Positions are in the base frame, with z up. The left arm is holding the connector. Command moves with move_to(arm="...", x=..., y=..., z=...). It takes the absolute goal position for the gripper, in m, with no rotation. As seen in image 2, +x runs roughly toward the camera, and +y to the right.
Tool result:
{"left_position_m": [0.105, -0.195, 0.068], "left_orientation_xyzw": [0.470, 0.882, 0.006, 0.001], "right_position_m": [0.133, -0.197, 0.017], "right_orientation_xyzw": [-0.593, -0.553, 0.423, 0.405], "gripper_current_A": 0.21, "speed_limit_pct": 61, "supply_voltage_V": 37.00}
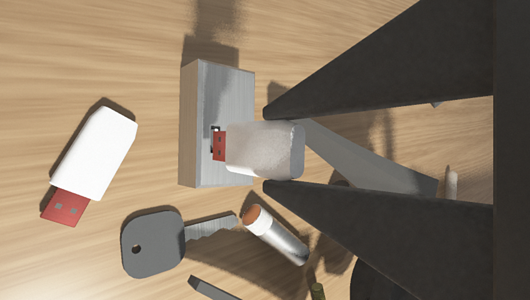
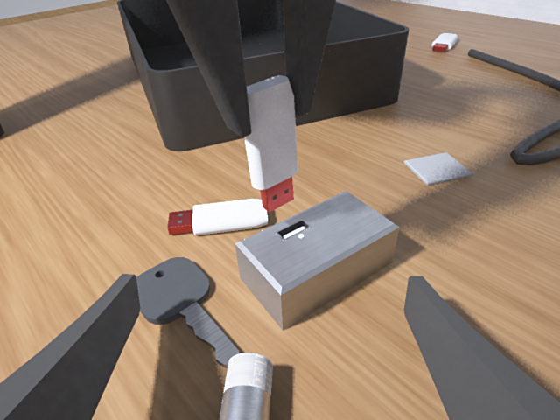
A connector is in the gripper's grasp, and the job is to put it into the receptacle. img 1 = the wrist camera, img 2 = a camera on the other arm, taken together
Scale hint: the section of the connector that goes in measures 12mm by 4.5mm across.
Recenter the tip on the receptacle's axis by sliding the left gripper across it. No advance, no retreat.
move_to(arm="left", x=0.108, y=-0.190, z=0.068)

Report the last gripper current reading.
0.21 A
